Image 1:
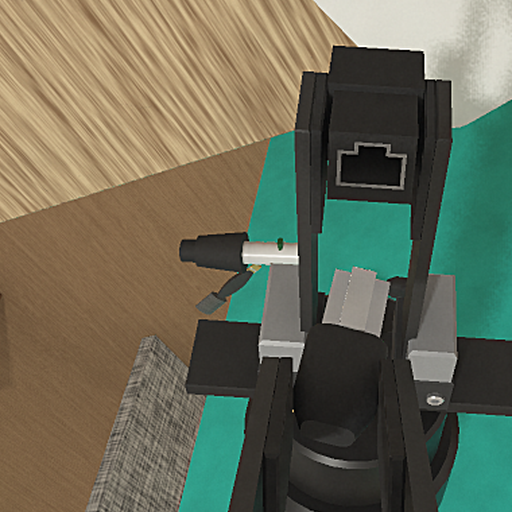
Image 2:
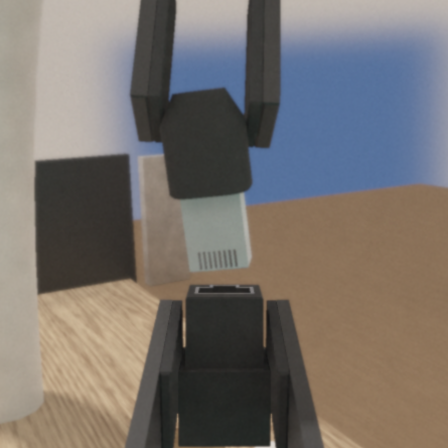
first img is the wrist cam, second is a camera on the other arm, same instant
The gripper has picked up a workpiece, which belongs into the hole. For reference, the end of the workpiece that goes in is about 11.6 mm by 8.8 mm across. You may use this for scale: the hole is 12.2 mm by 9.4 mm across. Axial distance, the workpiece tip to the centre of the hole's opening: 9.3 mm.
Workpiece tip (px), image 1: [360, 284]
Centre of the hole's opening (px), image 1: [370, 170]
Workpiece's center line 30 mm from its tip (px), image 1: [332, 410]
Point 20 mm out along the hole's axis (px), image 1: [367, 234]
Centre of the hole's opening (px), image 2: [224, 290]
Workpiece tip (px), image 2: [221, 265]
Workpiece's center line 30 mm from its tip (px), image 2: [201, 115]
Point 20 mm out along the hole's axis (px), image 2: [224, 205]
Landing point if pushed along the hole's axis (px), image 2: [221, 311]
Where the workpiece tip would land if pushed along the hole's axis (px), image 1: [362, 254]
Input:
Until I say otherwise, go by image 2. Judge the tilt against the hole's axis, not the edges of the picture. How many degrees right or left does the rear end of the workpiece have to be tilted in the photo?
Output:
7.1° right.
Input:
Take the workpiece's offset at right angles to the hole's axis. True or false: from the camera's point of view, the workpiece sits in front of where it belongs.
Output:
True
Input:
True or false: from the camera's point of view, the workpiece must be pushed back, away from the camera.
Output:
True
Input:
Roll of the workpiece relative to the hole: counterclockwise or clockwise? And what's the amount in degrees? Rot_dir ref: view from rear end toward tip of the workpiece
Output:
Clockwise, 8.1°
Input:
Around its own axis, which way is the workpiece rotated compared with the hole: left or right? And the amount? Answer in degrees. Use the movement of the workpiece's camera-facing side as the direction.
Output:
Left, 8.1°
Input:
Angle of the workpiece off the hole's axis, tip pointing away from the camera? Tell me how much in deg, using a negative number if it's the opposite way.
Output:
8.6
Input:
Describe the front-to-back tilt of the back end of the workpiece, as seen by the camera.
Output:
Leaning toward the camera
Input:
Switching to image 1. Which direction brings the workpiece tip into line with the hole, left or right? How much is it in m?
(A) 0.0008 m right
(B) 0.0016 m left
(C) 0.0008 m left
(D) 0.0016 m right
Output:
A
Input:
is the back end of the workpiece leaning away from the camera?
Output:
yes
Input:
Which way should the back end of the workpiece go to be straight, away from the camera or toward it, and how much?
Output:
Toward the camera, 8.5 degrees.
